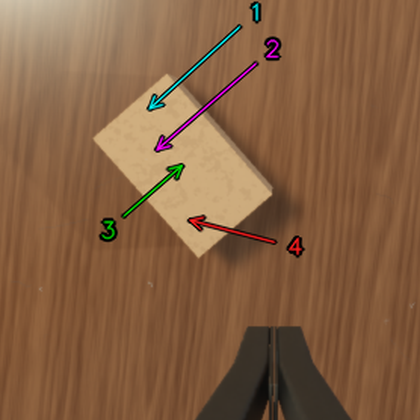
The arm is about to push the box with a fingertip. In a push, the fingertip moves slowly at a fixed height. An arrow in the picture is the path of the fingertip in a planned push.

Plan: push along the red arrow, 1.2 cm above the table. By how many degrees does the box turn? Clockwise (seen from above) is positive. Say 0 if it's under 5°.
26
